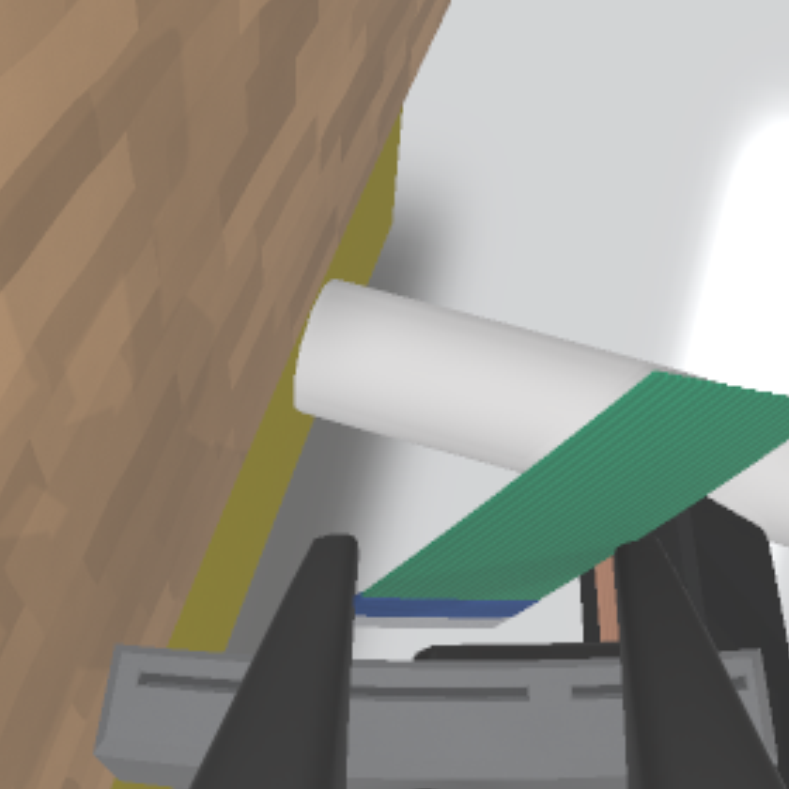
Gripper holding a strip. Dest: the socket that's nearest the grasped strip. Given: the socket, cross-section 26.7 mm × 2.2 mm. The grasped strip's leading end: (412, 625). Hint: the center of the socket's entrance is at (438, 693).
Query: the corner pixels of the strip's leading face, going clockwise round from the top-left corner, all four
(323, 619), (491, 622), (492, 628), (324, 626)
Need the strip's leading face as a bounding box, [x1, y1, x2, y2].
[323, 619, 492, 628]
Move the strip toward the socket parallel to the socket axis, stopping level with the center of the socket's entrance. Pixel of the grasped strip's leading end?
(424, 704)
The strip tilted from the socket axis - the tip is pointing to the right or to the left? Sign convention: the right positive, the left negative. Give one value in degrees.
-33.7
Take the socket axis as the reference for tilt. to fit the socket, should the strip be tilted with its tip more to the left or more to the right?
right
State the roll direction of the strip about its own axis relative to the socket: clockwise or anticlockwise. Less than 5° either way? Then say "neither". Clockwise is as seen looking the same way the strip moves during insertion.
Anticlockwise
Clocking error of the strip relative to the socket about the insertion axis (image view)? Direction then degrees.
CCW 14.7 deg
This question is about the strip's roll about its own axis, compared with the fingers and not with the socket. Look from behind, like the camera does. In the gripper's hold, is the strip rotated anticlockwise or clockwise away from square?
It's rotated anticlockwise by 14.2 degrees.
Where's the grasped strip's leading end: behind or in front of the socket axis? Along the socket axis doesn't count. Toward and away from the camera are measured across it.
In front
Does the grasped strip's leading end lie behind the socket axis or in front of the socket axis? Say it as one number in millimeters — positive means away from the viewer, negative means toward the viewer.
-1.6
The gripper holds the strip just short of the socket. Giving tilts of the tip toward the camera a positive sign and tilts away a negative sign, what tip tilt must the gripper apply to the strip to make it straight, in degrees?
+7.4°
